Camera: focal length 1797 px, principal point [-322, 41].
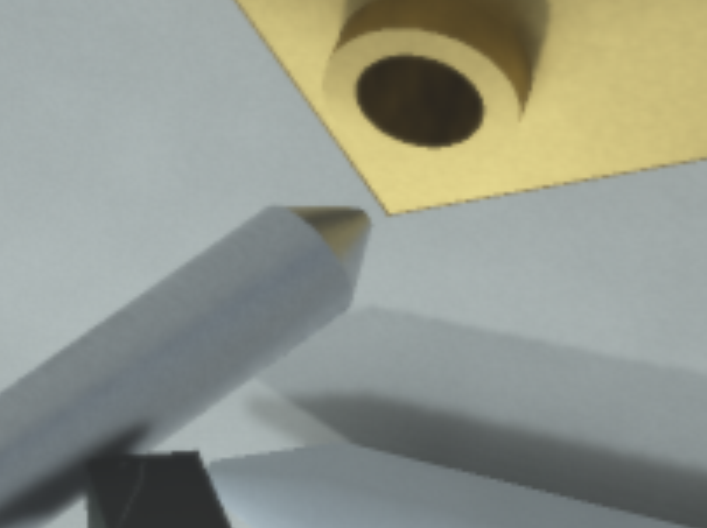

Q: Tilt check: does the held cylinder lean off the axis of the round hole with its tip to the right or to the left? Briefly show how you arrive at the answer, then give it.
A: Tip at [362, 217]
30 mm back along its center line: [78, 419]
If it were straight, that would be at [256, 500]
The difference has a component of 200.0 px to the left
At about 13.73 px/mm, that's 200.0 / 13.73 = 14.6 mm
Its rear end leans asin(14.6 / 30) = 29° that way, so its tip points to the right
Final answer: Right
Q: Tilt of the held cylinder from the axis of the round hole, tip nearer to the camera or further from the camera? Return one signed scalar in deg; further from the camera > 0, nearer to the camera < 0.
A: -13
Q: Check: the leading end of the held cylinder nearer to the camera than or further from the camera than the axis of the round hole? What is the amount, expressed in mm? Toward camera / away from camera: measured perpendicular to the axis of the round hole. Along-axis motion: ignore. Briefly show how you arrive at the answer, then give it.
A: Tip at [362, 217], round hole at [418, 102]
Gap along the axis ≈ 12.5 mm
Pushed straight in, it lands at [400, 119]
Its miss has a component of 21.9 px further from the camera
Scale that way ≈ 8.3 px/mm
Offset = 21.9 / 8.3 = 2.6 mm
Final answer: 2.6 mm further
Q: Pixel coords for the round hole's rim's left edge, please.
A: [356, 81]
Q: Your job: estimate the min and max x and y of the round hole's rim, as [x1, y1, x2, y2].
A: [355, 54, 484, 147]
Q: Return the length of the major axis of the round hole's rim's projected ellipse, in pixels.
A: 132
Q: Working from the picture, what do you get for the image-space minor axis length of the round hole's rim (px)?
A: 89
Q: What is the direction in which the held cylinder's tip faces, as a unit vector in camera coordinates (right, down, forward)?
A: [0.83, -0.52, 0.19]
